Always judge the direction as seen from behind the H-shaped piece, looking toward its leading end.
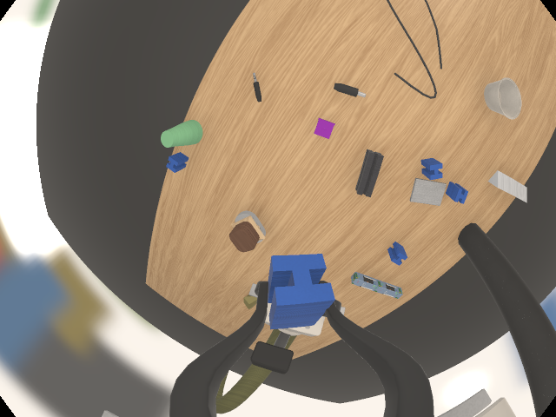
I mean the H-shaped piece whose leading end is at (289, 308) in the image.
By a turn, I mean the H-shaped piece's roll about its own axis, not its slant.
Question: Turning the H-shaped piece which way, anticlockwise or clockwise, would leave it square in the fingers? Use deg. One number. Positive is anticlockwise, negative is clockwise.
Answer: -6

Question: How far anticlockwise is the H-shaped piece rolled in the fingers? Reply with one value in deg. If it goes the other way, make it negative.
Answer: 6
